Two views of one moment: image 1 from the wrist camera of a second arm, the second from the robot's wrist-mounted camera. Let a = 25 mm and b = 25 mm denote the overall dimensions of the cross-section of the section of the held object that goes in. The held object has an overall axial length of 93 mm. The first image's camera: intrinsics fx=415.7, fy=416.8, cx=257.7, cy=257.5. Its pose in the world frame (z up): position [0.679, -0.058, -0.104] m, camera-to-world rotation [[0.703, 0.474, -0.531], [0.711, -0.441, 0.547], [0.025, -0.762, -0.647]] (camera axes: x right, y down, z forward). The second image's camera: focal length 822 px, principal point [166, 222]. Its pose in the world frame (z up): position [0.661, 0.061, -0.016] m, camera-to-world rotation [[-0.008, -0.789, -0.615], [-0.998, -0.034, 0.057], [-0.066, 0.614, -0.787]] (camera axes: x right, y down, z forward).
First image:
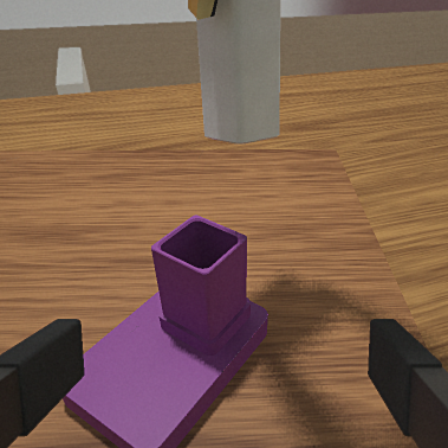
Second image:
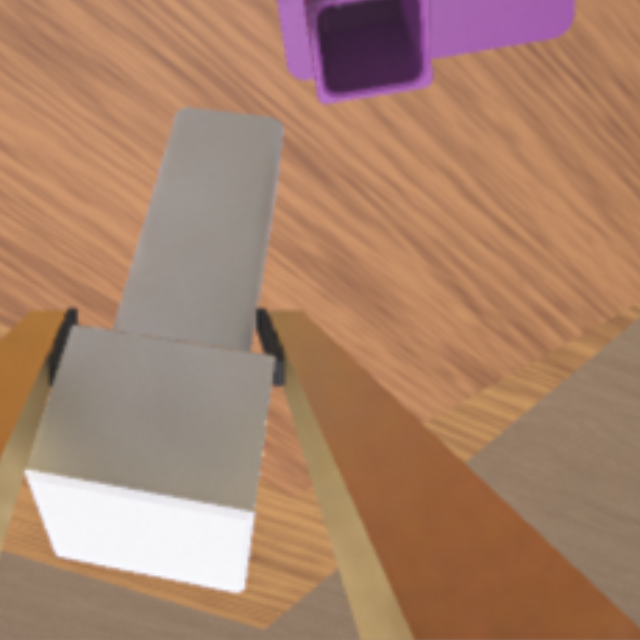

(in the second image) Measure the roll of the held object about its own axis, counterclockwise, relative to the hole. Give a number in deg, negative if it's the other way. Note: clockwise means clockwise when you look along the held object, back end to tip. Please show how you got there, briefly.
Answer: Across its tip, its midline runs from [179, 144] to [277, 155]
Matched to the hole, that would run from [180, 152] to [277, 147]
So it's rolled about 13° clockwise
=> -13
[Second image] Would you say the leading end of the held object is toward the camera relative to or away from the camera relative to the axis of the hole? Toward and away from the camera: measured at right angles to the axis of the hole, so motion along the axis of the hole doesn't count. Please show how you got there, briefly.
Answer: The second image: tip at [228, 149], hole at [370, 46]
The first image: tip at [242, 136], hole at [199, 241]
Let g be the gap along the axis, d the offset away from the second image's camera, and s the offset to the right in the second image
s ≈ -37.3 mm
In the second image it looks 12.5 mm out along the axis: 0.46 g + 0.87 d + 0.16 s = 12.5
In the first image it looks 43.4 mm out along the axis: 0.79 g + 0.42 d - 0.45 s = 43.4
Solving: g = 31.2 mm, d = 4.7 mm
=> Away
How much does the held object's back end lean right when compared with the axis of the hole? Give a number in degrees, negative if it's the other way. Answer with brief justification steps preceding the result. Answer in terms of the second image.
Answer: Tip at [228, 149]
50 mm back along its center line: [189, 324]
If it were straight, that would be at [226, 294]
The difference has a component of 44.8 px left
At about 5.14 px/mm, that's 44.8 / 5.14 = 8.7 mm
Its back end leans asin(8.7 / 50) = 10° that way, so its tip points right
=> -10
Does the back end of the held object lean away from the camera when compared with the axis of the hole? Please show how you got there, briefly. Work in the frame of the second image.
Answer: Tip at [228, 149]
50 mm back along its center line: [189, 324]
If it were straight, that would be at [226, 294]
The difference has a component of 31.0 px away from the camera
At about 3.84 px/mm, that's 31.0 / 3.84 = 8.1 mm
Its back end leans asin(8.1 / 50) = 9° that way, so its tip points toward the camera
=> Yes
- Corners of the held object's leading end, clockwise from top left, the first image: [203, 137], [243, 130], [280, 136], [240, 144]
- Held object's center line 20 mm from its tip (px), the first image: [240, 86]
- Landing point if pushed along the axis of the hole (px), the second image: [228, 86]
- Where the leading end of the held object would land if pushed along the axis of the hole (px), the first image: [242, 198]
